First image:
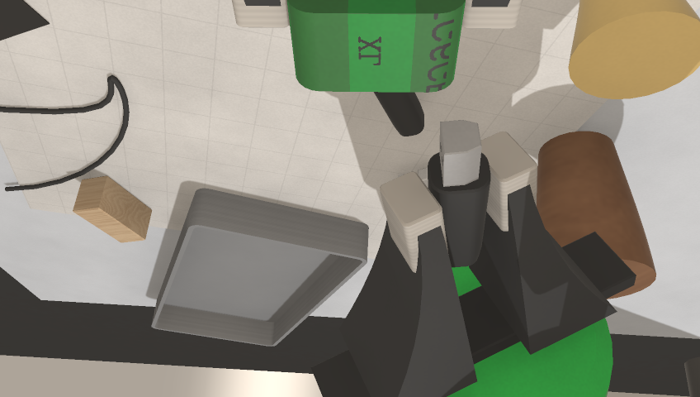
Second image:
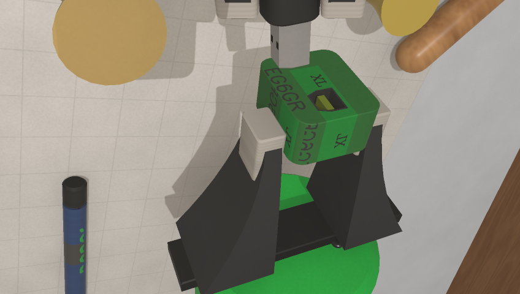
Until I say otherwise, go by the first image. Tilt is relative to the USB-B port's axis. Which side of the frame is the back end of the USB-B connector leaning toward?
Right
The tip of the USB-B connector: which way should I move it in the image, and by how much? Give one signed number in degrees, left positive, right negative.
-5°
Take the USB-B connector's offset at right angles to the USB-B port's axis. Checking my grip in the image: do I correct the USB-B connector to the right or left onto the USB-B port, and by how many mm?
Left, 15.3 mm
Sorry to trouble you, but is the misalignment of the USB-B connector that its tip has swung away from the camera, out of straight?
No
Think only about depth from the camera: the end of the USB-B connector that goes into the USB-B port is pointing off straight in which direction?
Toward the camera
